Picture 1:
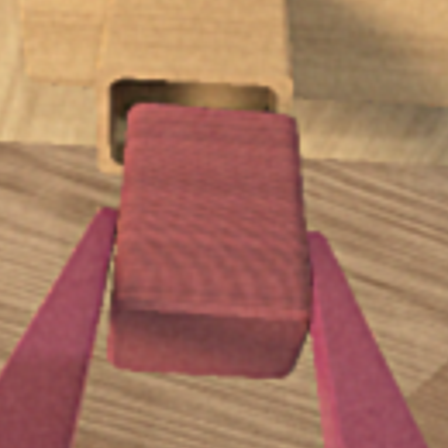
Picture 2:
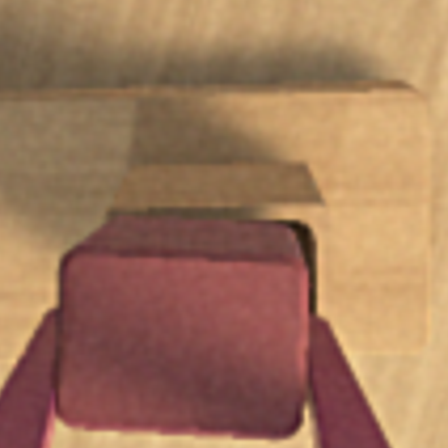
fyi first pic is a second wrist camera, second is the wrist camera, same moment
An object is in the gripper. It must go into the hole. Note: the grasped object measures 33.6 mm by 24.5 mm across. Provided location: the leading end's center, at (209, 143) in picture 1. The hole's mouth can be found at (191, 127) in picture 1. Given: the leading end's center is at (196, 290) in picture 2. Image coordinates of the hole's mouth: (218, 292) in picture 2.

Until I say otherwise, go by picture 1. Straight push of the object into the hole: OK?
Not yet. Swing the object's rear end 7° nearer to the camera, pivoting on its leading end. Twist it 4° anticlockwise, as seen from its rear end. Shift the object 4 mm to the left and 1 mm nearer to the camera. Then guide it straight in.
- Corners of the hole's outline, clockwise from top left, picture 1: (107, 76), (280, 86), (269, 174), (109, 165)
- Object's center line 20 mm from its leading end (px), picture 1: (208, 227)
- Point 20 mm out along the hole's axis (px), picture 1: (186, 201)
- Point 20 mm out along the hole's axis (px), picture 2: (218, 328)
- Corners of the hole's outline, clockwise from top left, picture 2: (118, 223), (316, 218), (318, 360), (123, 364)
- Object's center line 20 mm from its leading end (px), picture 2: (189, 311)
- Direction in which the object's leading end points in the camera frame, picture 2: [0.07, 0.03, 1.00]
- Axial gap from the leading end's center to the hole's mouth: 3 mm
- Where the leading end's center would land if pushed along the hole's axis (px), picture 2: (196, 285)
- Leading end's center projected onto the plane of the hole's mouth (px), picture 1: (209, 133)

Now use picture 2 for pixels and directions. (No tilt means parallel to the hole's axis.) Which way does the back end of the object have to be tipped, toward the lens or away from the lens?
Away from the lens

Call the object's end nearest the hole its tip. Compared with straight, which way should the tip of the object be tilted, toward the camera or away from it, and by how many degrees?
Toward the camera, 7°
